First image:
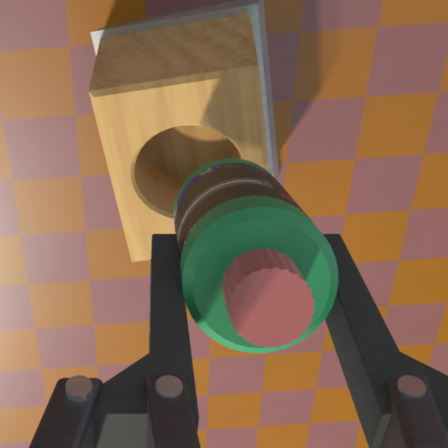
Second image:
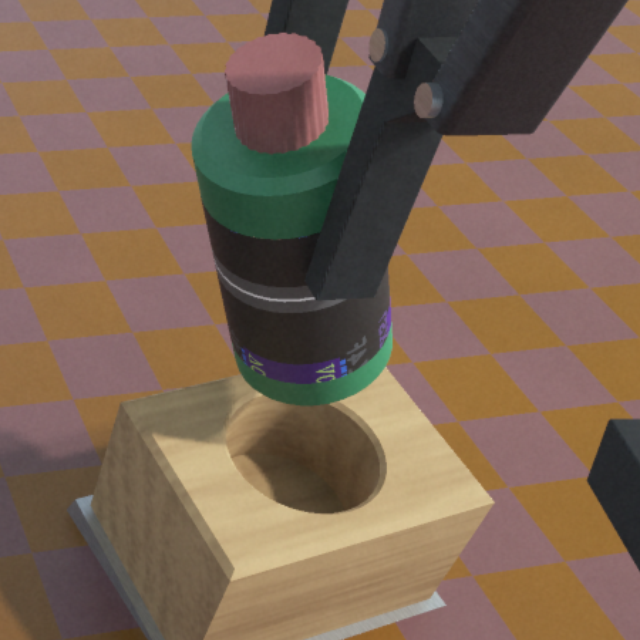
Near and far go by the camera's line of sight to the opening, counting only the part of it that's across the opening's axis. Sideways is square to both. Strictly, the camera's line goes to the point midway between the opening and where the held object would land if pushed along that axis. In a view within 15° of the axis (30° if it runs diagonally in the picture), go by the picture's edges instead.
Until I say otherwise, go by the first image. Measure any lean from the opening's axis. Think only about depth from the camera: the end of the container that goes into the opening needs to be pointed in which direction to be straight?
Toward the camera
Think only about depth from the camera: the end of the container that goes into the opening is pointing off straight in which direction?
Away from the camera
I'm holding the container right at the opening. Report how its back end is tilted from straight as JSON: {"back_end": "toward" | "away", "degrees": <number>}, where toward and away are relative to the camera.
{"back_end": "toward", "degrees": 23}
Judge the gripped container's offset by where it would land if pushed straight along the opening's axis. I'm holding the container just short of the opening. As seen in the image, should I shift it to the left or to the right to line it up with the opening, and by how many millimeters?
To the left, 10.8 mm
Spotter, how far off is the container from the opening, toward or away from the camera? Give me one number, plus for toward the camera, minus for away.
-1.7 mm
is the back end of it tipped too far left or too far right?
right
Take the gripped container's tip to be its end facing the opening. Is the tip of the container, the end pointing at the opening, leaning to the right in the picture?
No
